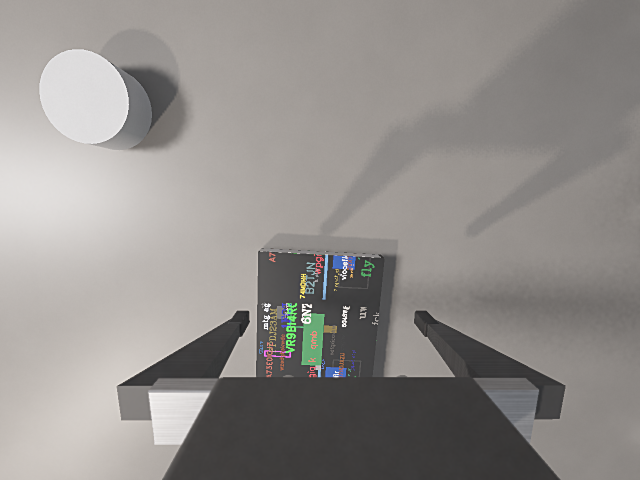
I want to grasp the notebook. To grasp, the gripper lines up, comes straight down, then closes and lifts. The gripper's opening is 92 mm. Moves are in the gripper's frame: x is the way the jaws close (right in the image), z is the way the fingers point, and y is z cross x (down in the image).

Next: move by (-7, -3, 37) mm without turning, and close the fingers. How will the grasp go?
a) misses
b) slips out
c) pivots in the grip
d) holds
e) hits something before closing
d
